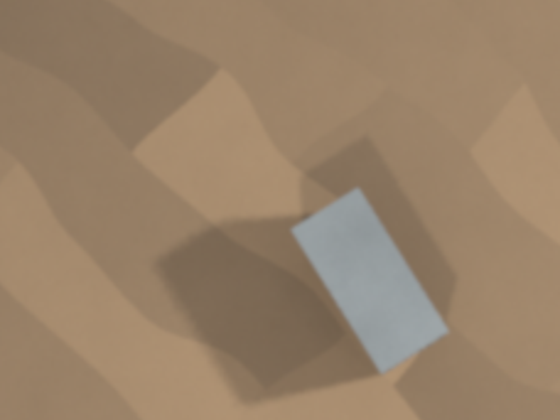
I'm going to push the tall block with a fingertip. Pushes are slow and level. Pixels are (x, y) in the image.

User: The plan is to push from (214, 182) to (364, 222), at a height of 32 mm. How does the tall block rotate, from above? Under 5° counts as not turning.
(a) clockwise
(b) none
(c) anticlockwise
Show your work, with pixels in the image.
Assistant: In the image, it goes mostly right.
The center of mass is at (371, 286).
The push's line passes above the center of mass.
Pushing right, above the center of mass, turns it clockwise.
Answer: a
